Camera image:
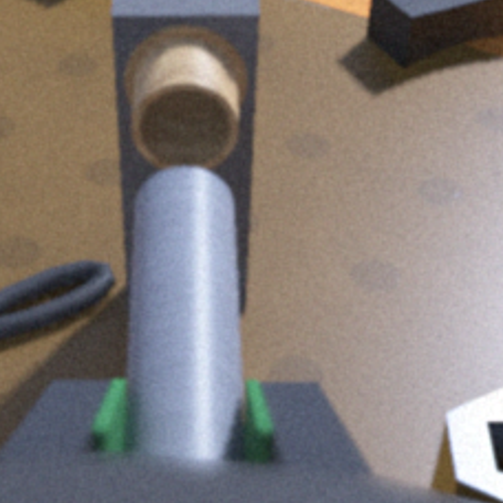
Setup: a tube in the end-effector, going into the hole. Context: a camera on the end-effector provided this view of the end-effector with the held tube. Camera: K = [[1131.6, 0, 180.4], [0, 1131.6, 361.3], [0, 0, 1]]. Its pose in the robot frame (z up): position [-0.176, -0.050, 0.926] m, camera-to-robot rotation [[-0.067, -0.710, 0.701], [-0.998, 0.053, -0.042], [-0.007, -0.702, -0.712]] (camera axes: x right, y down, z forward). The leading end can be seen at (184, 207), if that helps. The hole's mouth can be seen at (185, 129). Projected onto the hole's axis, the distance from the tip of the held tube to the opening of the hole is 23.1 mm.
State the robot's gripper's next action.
It's lined up and straight, so slide it straight in.
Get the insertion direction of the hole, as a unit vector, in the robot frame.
[1.00, -0.08, 0.00]
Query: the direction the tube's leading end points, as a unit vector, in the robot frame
[1.00, -0.07, 0.00]
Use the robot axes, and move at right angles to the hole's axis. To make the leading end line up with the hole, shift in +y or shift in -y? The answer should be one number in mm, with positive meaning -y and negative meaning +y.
0.0
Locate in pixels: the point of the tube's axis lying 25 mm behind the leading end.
(184, 308)
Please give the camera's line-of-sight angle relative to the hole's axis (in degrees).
34
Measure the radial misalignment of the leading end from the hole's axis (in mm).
0.0
